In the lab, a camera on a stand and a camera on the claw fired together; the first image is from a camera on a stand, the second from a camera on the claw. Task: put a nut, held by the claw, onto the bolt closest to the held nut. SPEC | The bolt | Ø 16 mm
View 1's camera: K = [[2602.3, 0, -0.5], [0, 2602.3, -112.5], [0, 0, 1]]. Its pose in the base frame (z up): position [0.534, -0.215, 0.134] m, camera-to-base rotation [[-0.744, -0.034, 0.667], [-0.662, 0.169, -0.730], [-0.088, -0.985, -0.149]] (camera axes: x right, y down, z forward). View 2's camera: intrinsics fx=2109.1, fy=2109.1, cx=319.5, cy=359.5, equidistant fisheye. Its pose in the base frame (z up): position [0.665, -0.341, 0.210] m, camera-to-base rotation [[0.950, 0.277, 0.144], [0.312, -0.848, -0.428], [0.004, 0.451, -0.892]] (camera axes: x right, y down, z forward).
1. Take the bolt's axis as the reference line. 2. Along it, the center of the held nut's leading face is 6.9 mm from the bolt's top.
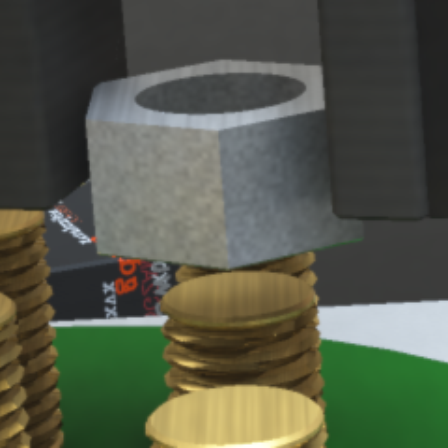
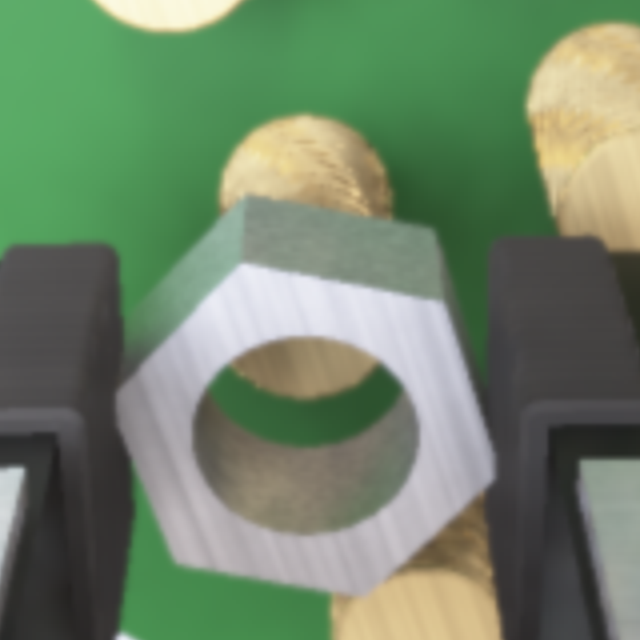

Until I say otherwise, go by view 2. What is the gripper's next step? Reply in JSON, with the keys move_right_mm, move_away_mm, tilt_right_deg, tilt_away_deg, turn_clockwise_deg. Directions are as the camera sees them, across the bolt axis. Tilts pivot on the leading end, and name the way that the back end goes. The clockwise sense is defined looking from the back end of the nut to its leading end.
{"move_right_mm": -0.2, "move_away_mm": 0.0, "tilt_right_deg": 0, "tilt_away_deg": 0, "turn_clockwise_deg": 0}
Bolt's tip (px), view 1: [237, 293]
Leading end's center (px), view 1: [230, 226]
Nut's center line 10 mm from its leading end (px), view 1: [223, 128]
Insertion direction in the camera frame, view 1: [0.09, 0.98, 0.15]
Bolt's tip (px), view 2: [304, 317]
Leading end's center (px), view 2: [306, 355]
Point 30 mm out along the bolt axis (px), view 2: [303, 504]
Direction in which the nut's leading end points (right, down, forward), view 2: [0.00, -0.45, 0.89]
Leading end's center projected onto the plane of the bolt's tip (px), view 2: [306, 317]
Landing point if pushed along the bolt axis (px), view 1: [235, 293]
